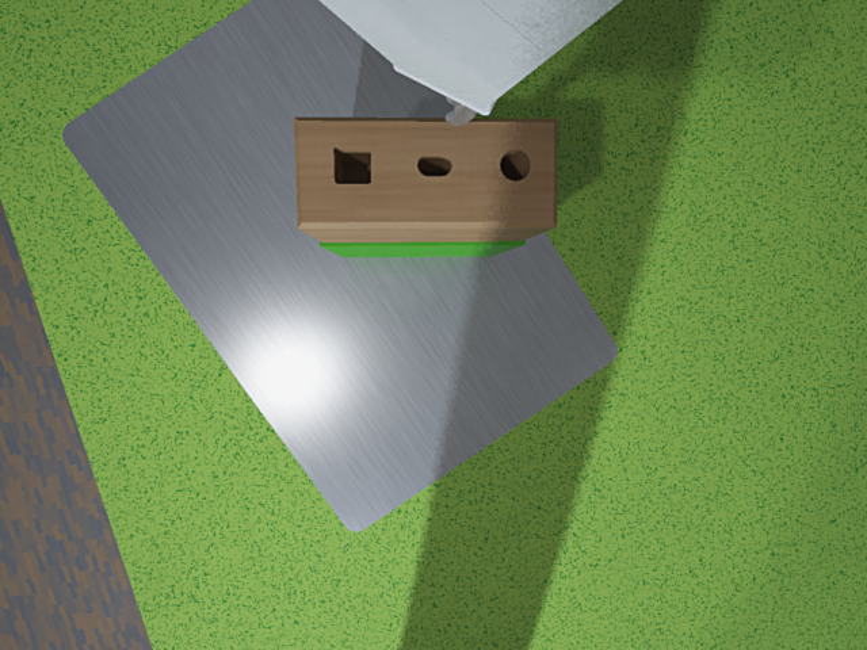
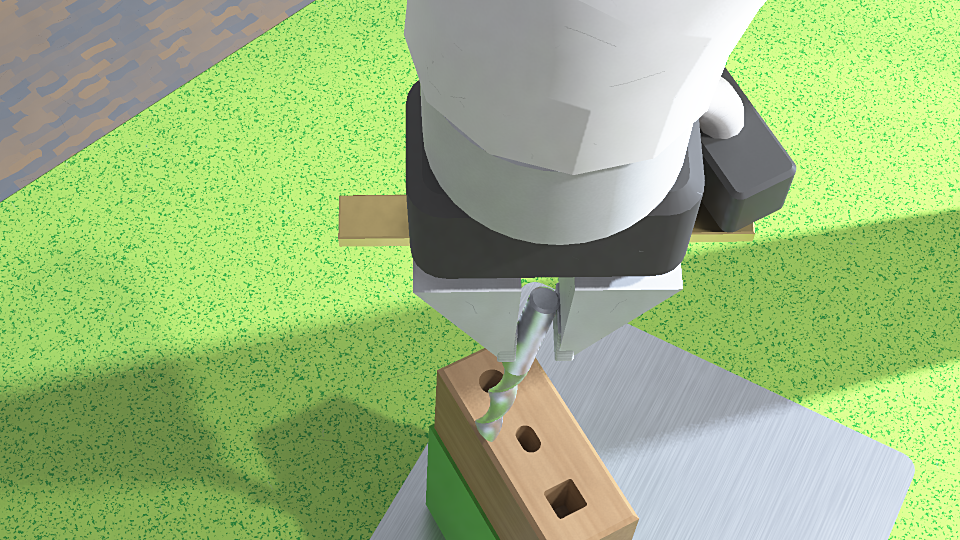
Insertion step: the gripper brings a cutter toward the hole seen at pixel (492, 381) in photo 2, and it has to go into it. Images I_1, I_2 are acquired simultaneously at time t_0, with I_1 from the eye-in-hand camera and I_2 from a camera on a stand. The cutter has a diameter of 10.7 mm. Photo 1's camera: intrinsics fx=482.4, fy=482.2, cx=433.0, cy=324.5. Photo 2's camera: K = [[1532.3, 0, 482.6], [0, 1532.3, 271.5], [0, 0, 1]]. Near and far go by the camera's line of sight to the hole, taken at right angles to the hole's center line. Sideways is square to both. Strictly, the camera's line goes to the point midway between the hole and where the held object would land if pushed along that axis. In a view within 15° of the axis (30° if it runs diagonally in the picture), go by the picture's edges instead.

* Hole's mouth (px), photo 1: (515, 165)
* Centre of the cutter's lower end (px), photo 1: (460, 115)
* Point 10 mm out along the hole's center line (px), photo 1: (522, 158)
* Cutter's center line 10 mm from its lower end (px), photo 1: (461, 108)
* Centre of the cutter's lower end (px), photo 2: (485, 431)
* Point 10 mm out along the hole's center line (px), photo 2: (493, 370)
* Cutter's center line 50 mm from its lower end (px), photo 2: (511, 373)
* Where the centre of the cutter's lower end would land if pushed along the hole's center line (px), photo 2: (484, 437)
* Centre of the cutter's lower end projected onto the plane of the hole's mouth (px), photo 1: (458, 121)
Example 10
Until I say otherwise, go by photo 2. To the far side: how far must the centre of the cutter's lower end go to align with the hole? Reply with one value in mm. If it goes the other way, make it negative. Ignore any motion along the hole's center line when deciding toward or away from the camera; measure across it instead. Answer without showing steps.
25.3
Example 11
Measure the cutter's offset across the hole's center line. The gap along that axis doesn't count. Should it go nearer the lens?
No
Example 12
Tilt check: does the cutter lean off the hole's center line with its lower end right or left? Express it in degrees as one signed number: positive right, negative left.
-8
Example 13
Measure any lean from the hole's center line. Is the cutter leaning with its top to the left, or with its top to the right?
Top to the right
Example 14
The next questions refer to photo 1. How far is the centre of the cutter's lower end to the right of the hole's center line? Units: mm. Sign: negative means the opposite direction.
-25.2
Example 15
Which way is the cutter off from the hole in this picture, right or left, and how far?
Left, 25.2 mm
